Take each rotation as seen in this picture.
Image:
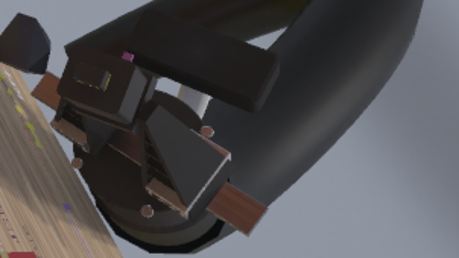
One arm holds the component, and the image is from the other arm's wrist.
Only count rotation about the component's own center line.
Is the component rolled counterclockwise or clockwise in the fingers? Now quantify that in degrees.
13 degrees counterclockwise
